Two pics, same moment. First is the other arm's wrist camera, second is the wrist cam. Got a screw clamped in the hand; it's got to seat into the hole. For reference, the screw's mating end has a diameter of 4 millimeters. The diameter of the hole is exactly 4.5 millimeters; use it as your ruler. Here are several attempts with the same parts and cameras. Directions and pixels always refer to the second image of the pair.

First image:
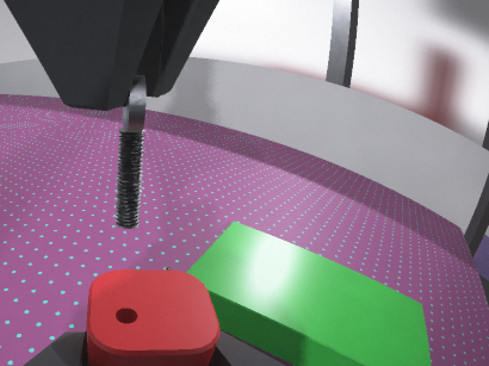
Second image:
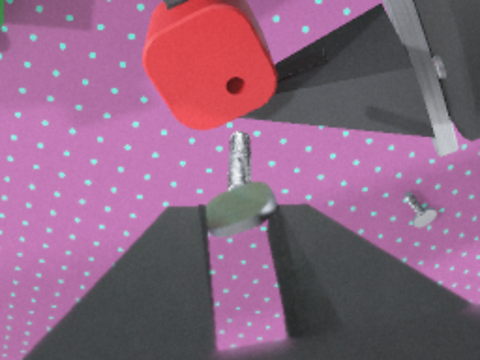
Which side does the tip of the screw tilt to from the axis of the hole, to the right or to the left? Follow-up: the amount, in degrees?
right, 5°
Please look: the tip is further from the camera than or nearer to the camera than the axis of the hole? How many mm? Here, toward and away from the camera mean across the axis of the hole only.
further, 1.0 mm
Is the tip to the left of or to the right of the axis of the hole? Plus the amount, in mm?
left, 0.7 mm
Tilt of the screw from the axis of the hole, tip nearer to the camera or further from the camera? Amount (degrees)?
nearer, 1°

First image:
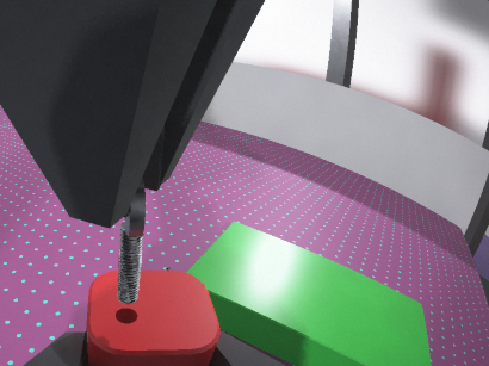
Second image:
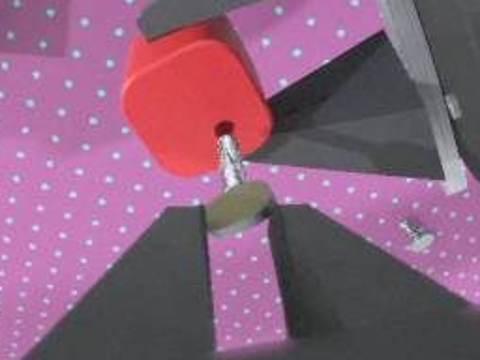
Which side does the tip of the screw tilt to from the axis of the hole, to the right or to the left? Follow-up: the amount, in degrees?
0°
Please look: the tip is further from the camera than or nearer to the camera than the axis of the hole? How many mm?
0.0 mm
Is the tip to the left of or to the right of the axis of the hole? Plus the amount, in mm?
0.0 mm
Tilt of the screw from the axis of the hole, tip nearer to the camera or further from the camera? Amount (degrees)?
0°

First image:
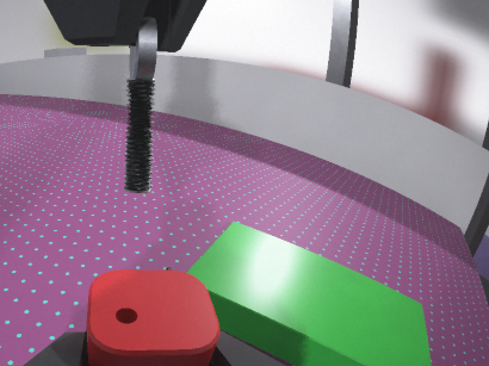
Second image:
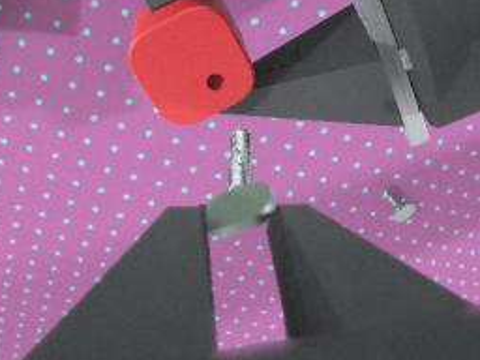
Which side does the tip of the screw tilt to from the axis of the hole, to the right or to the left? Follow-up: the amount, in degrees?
right, 8°
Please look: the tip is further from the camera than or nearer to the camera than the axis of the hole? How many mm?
nearer, 1.1 mm
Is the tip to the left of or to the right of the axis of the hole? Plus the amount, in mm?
right, 3.1 mm
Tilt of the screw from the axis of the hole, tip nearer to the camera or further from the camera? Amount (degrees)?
nearer, 3°

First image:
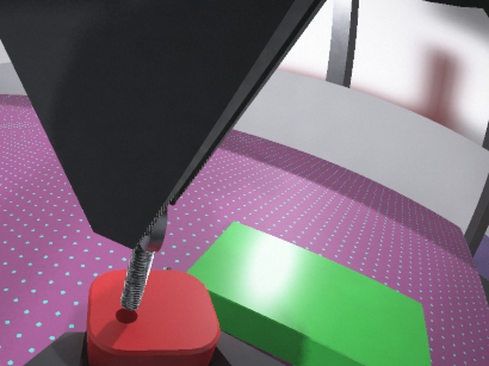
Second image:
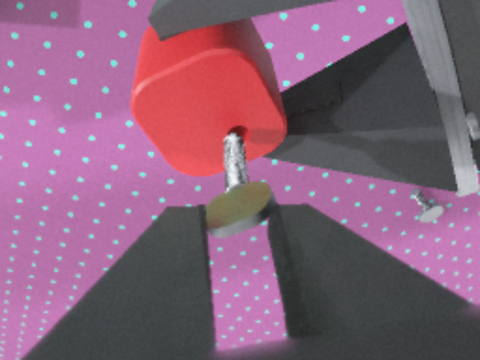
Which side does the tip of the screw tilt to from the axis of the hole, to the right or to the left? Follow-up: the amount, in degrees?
0°
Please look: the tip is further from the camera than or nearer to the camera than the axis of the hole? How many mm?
nearer, 0.2 mm
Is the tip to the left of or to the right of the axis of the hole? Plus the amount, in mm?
left, 1.0 mm
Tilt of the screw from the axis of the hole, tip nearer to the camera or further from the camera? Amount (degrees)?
further, 8°

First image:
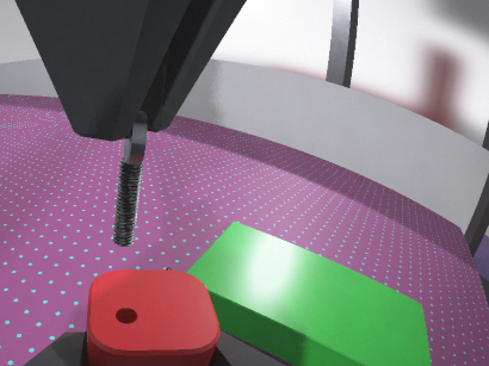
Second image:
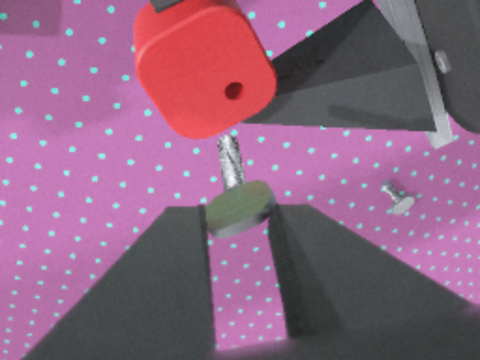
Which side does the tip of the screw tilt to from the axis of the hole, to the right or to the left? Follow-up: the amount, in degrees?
right, 4°
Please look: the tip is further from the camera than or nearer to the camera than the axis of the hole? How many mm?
further, 1.9 mm
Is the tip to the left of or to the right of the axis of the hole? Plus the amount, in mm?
left, 4.8 mm
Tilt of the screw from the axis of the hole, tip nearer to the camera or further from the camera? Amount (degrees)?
further, 3°
